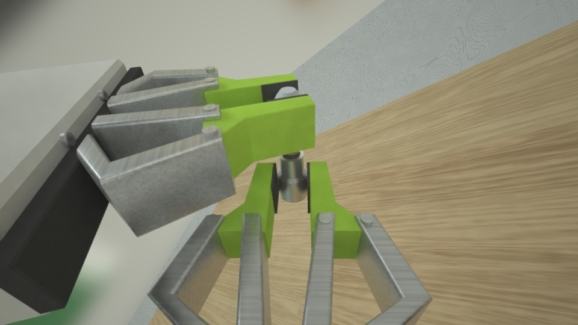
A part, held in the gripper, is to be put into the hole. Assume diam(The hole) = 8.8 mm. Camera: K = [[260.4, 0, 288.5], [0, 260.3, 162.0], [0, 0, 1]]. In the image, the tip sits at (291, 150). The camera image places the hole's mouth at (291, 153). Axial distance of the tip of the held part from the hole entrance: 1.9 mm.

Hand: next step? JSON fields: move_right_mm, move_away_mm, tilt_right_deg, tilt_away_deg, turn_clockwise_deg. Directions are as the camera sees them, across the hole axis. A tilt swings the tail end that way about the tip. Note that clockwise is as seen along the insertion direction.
{"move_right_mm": -0.3, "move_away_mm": -0.1, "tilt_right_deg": 0, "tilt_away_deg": 0, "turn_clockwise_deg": 0}
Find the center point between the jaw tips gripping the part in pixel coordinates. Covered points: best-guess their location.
(303, 108)
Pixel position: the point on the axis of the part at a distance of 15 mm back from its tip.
(289, 122)
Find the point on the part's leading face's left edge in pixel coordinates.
(283, 150)
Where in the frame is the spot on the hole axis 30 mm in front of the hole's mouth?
(287, 94)
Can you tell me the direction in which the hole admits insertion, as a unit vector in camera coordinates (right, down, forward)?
[0.06, 0.78, 0.62]
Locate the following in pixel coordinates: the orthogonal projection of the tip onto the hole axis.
(290, 150)
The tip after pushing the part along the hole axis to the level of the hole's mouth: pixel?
(291, 153)
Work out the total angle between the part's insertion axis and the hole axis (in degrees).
0
